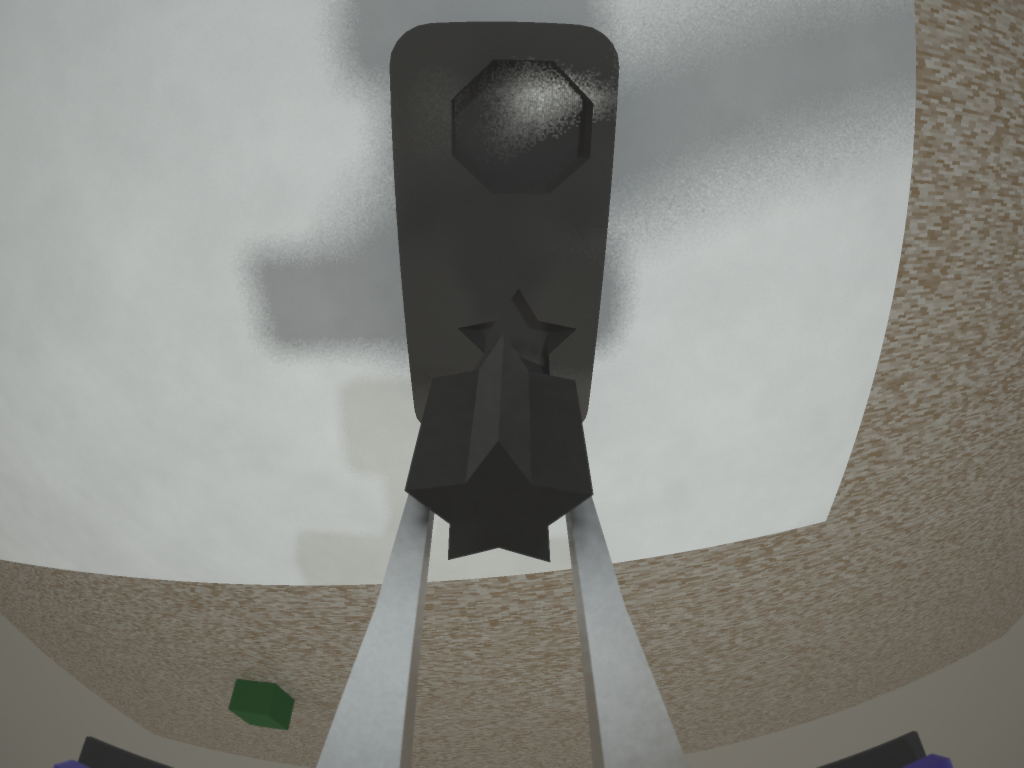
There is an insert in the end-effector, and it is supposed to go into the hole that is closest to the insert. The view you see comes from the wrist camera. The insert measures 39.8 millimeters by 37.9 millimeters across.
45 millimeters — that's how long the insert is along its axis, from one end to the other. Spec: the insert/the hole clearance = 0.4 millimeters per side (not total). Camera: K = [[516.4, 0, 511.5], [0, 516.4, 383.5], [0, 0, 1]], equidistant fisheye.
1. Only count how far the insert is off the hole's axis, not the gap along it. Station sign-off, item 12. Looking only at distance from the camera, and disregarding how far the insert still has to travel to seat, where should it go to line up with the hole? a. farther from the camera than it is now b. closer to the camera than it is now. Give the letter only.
a

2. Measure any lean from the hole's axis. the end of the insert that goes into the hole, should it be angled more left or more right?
left

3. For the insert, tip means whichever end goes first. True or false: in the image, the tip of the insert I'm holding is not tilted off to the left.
True

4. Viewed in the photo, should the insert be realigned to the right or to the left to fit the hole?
Right
